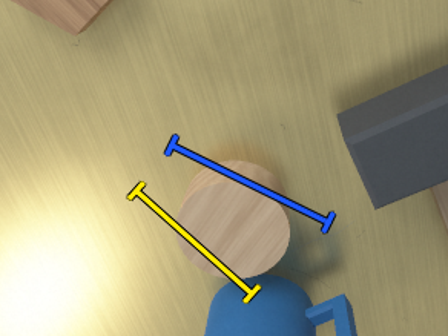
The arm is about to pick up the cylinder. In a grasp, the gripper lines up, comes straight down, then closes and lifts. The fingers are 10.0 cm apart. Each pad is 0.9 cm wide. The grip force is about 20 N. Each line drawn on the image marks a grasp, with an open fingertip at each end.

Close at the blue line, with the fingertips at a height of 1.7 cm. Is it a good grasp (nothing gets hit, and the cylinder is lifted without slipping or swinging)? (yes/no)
no
